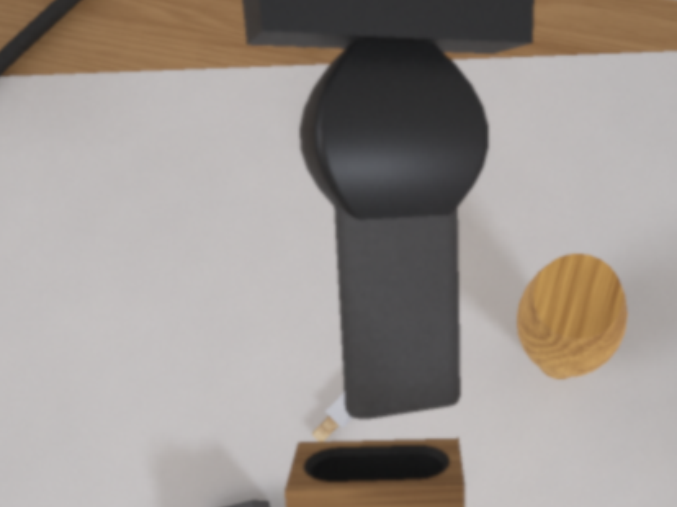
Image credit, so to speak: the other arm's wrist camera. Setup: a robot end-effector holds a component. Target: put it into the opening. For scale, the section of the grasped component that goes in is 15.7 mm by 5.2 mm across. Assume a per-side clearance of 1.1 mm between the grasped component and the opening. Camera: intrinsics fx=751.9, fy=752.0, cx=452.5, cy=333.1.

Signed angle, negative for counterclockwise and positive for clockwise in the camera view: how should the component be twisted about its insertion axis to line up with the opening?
20.2°
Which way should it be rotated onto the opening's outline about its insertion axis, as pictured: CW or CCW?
CW
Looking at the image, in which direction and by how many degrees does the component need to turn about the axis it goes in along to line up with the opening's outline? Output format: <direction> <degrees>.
clockwise 20.2
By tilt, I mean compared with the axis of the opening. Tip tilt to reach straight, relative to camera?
7.5° away from the camera.
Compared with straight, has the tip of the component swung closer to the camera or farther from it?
closer
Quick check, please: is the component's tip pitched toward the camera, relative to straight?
Yes
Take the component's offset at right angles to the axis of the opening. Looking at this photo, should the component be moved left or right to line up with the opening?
It should be moved left.
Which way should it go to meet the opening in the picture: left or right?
Left
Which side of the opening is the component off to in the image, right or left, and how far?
Right, 3.8 mm
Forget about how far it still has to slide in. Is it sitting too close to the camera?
Yes
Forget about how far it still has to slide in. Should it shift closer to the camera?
No
